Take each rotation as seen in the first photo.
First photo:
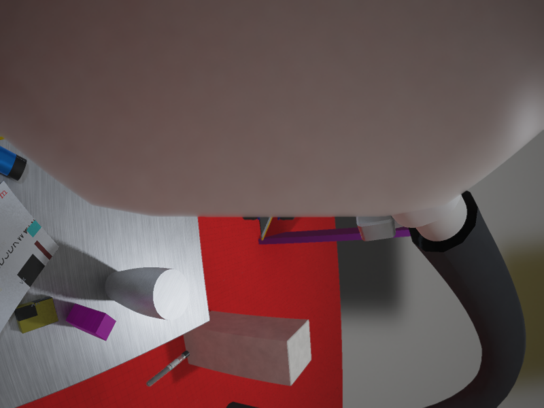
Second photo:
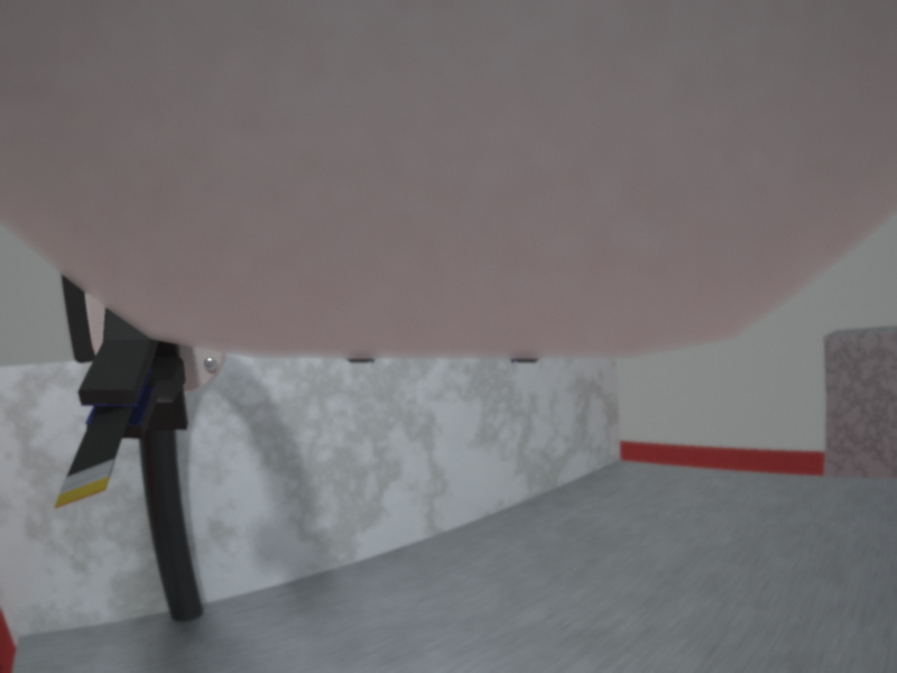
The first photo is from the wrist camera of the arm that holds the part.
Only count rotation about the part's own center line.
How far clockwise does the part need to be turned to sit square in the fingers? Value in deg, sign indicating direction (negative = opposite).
-22.0
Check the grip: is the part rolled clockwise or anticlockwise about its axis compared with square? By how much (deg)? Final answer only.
clockwise, 22.0°
